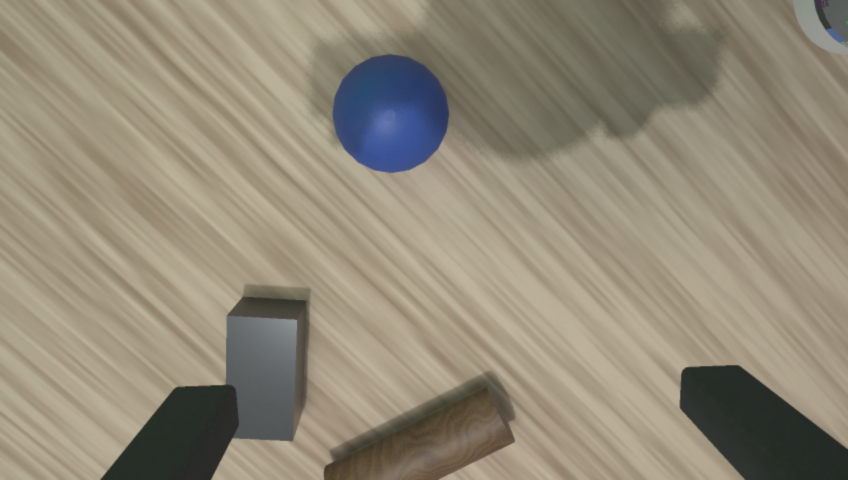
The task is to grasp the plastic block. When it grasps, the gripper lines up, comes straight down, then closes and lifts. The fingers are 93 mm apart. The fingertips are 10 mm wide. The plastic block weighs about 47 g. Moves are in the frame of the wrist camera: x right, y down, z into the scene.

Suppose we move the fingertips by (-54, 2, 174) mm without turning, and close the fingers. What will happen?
It slips out as the fingers close.

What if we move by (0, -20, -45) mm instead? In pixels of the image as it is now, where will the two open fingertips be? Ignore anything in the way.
(148, 343) and (799, 319)

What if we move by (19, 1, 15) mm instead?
(339, 393) and (737, 378)

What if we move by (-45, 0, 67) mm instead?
(154, 351) and (453, 340)

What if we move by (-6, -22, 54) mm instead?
(270, 283) and (587, 272)
